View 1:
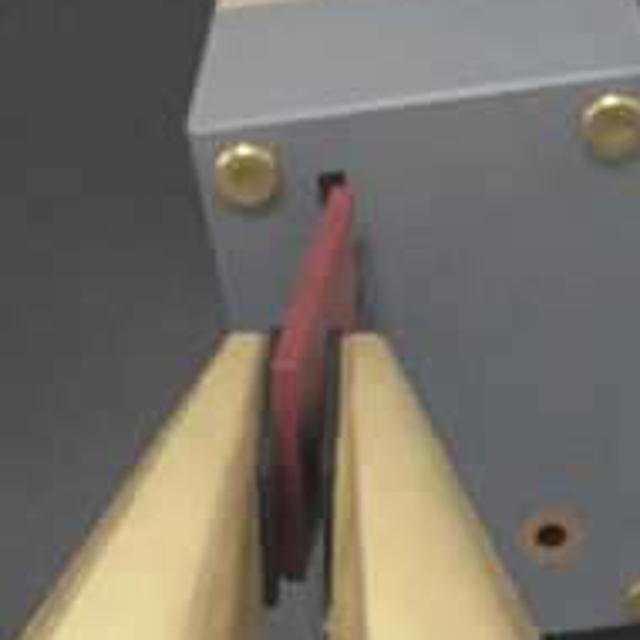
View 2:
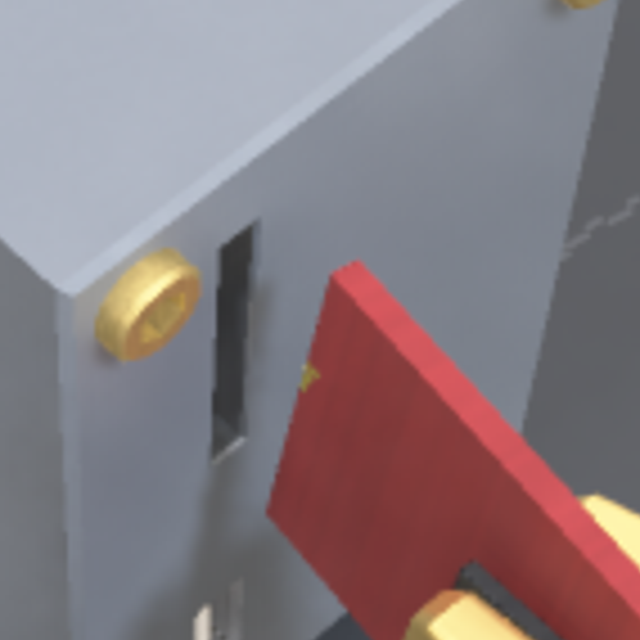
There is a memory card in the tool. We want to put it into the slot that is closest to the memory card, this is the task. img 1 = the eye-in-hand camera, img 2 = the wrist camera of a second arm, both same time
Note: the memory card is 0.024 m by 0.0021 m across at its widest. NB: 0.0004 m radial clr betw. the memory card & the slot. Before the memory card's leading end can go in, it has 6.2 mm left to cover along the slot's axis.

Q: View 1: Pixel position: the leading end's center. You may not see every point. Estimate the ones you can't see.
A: (345, 289)

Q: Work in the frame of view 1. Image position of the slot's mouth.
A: (348, 277)

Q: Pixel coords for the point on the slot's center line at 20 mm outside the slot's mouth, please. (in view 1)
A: (345, 382)

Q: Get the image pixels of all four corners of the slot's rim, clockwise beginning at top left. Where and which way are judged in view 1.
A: (316, 176), (343, 173), (379, 371), (353, 375)

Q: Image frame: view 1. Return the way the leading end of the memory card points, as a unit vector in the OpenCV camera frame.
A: [0.14, -0.50, 0.86]

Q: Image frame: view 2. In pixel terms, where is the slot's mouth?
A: (233, 350)

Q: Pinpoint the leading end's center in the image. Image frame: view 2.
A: (307, 391)

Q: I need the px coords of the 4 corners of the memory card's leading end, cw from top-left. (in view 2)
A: (328, 271), (357, 257), (289, 497), (263, 511)

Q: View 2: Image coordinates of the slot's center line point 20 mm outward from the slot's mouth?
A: (466, 555)

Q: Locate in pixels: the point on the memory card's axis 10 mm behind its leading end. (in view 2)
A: (409, 507)

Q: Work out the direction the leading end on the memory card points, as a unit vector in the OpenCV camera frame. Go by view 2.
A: [-0.57, -0.71, 0.41]

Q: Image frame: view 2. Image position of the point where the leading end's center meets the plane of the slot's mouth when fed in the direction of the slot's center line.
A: (236, 328)

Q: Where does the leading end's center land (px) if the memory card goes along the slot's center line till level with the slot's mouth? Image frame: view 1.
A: (346, 259)

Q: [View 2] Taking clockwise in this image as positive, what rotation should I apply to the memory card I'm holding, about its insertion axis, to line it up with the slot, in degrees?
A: -9°

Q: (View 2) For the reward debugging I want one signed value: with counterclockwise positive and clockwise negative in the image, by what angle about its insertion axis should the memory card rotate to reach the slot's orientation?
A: 9°

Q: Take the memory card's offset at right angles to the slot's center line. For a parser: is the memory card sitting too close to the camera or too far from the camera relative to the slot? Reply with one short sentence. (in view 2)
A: It is too close to the camera.

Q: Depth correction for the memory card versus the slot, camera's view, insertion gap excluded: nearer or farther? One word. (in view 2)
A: farther

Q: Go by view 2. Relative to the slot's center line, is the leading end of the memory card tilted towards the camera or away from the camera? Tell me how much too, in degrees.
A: away, 4 deg

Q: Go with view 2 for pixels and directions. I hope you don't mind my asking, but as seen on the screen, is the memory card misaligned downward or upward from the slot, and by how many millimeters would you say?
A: Upward, 1 mm

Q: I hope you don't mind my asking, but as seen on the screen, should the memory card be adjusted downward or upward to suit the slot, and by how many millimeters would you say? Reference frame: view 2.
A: Downward, 1 mm

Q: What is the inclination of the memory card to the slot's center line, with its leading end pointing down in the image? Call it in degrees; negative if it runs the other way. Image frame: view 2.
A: -7
